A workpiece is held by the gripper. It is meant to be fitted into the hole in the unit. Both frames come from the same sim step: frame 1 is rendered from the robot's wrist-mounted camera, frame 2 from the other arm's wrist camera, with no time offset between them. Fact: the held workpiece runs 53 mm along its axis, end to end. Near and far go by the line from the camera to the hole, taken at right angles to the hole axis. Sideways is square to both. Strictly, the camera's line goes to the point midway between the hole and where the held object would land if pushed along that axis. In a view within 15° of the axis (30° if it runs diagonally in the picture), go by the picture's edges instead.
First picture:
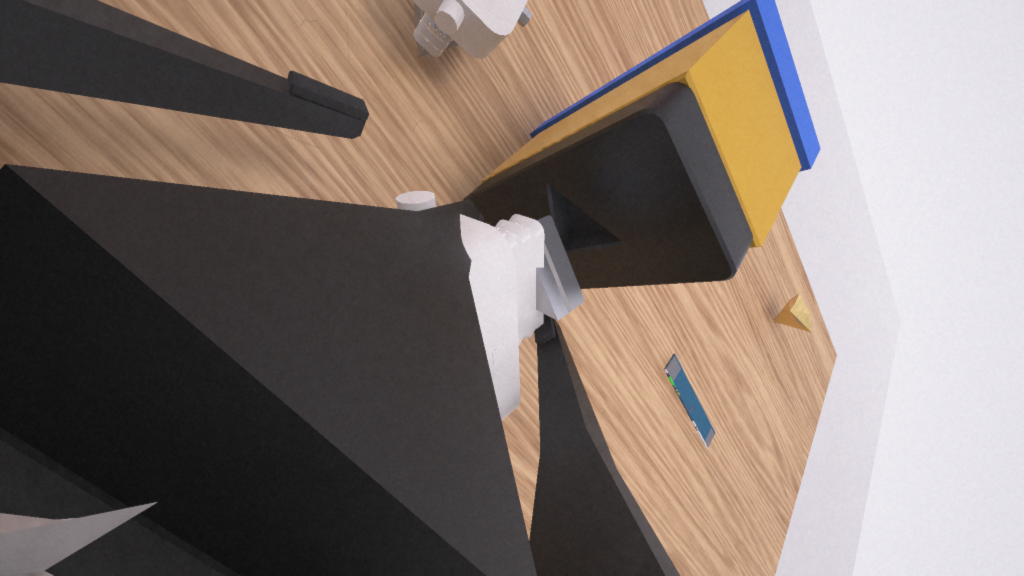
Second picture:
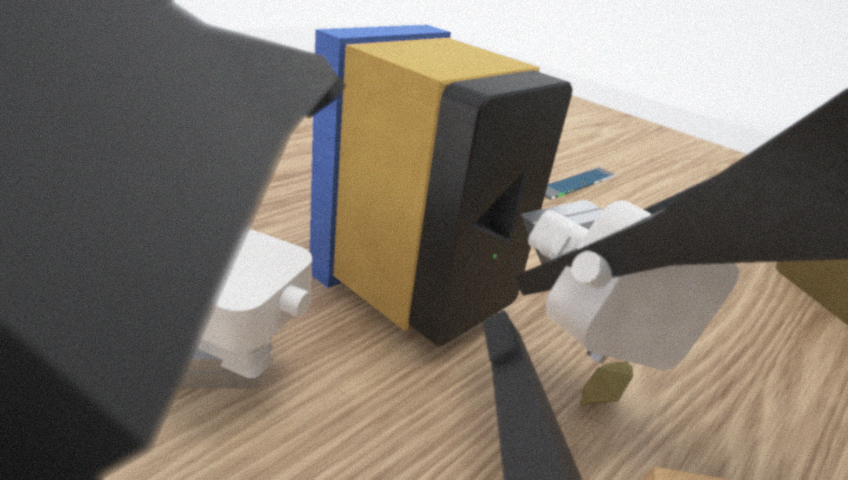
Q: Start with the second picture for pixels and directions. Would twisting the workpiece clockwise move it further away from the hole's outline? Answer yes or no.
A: Yes

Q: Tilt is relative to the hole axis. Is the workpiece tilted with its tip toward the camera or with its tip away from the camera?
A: It's tilted 17° with its tip away from the camera.

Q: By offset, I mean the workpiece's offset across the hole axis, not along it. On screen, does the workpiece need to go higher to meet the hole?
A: No

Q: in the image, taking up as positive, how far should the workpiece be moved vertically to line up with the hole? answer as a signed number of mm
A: -2.5 mm

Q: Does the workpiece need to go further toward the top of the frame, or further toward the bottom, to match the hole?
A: Further toward the bottom

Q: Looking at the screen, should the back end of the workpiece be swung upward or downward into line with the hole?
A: upward

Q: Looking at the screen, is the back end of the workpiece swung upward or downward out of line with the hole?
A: downward
